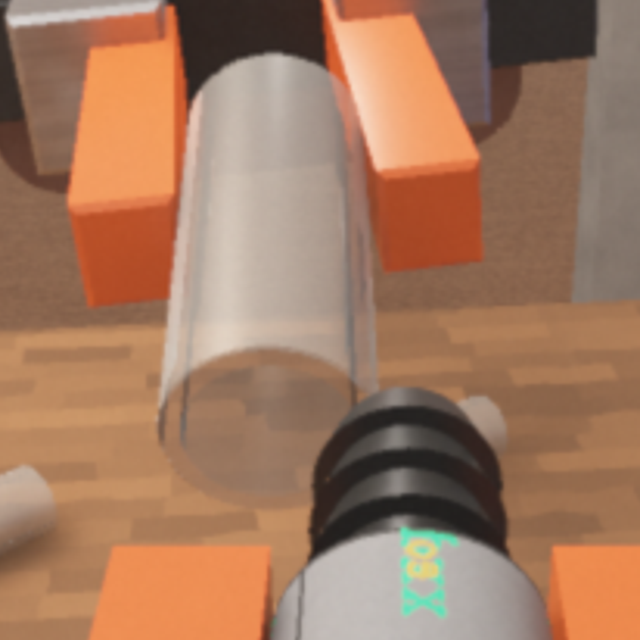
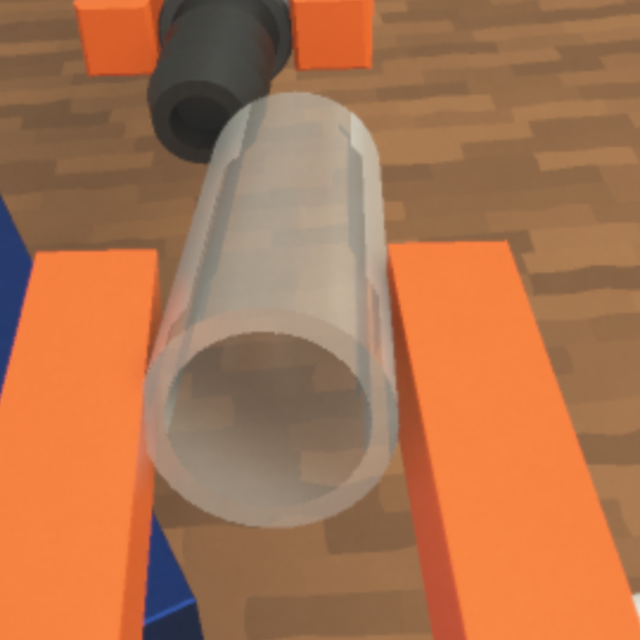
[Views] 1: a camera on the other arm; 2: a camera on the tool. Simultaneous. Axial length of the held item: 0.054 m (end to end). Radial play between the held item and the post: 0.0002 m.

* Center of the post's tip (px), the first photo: [406, 448]
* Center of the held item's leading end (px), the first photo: [269, 434]
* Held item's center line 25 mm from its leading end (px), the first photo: [272, 277]
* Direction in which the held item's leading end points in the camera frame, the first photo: [0.04, 0.68, -0.73]
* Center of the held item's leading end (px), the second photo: [295, 171]
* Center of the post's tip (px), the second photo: [200, 123]
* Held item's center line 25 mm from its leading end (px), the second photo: [285, 260]
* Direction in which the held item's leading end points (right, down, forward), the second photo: [0.07, -0.36, 0.93]
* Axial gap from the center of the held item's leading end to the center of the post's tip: 7.4 mm
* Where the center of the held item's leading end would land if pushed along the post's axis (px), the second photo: [299, 140]
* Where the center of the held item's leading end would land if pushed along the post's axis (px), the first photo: [264, 476]
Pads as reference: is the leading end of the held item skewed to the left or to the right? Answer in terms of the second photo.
Right
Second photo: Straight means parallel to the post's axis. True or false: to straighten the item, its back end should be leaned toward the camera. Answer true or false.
false
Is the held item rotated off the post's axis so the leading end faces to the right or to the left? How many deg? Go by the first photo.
Right, 3 deg
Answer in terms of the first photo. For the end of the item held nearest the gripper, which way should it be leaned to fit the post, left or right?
right
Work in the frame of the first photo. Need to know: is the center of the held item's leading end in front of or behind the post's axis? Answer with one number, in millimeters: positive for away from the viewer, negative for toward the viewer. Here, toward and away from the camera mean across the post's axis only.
+3.9
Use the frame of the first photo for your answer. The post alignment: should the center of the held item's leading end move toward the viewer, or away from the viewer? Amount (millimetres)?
Toward, 3.9 mm
